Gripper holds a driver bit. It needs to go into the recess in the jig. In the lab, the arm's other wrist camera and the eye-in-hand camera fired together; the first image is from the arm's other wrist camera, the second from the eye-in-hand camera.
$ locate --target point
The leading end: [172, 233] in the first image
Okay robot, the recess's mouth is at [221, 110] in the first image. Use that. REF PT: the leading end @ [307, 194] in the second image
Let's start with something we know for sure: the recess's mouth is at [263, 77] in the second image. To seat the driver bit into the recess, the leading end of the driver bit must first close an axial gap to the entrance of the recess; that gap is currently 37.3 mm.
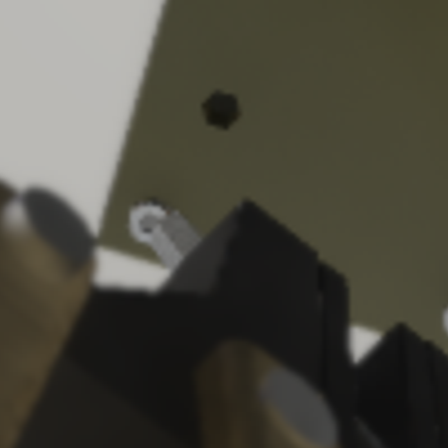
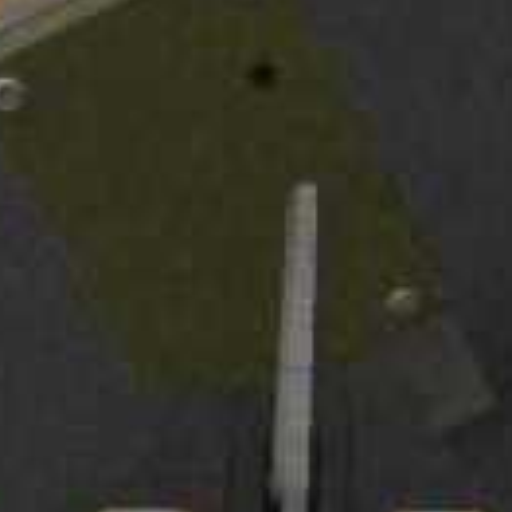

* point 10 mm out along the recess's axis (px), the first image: [210, 139]
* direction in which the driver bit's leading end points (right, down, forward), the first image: [-0.26, -0.01, 0.96]
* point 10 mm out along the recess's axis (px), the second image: [272, 102]
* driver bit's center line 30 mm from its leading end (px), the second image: [298, 420]
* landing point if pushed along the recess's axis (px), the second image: [268, 79]
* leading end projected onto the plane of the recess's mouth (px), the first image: [219, 103]
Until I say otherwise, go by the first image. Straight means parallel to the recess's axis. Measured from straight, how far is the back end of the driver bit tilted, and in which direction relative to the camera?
13°, toward the camera
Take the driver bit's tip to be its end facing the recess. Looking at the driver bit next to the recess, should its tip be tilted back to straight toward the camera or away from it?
Its tip should be tilted back toward the camera.
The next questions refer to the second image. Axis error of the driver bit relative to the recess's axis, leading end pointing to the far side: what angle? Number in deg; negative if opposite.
-14
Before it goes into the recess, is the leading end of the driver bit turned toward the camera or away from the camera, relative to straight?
toward
